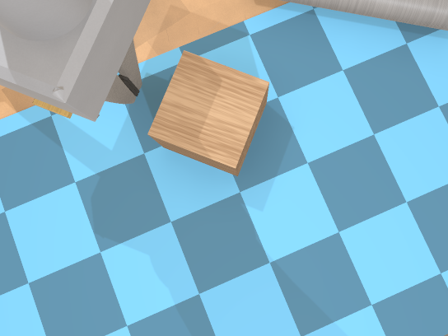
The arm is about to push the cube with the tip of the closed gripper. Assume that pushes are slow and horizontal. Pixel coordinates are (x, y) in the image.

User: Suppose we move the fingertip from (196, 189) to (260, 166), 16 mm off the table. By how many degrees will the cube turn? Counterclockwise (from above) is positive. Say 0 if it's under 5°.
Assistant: 31
